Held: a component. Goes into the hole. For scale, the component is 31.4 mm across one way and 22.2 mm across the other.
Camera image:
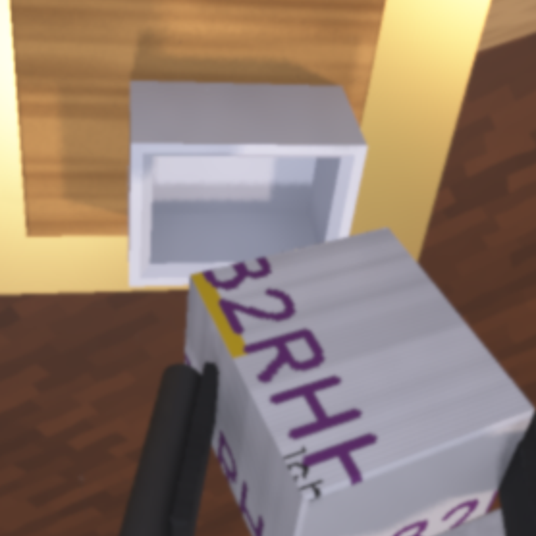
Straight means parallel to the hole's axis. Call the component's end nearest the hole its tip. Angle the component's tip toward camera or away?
away
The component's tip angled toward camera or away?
toward
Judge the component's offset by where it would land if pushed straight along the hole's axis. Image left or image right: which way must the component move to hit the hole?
Image left
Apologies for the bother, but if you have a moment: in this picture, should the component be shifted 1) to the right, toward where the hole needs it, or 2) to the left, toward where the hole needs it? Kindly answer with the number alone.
2
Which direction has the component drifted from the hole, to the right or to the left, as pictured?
It has drifted to the right.
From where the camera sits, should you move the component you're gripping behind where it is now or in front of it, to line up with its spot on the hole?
Behind
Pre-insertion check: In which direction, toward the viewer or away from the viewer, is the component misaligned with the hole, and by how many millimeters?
Toward the viewer, 11.6 mm
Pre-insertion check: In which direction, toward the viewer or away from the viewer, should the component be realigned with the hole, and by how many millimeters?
Away from the viewer, 11.6 mm
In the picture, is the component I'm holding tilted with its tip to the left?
Yes
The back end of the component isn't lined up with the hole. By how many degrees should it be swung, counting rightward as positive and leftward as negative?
-15°
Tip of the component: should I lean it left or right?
Right.
